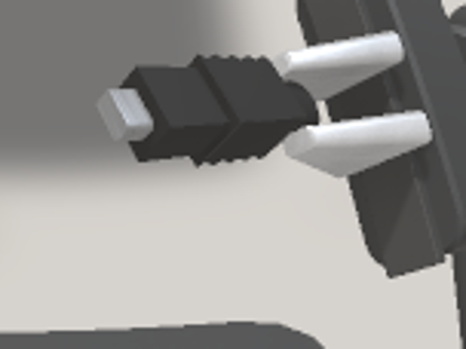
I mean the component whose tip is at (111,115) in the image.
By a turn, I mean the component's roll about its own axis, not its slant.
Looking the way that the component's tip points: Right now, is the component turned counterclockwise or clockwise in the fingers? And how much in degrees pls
Clockwise, 17°
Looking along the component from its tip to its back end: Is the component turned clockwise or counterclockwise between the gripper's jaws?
Counterclockwise
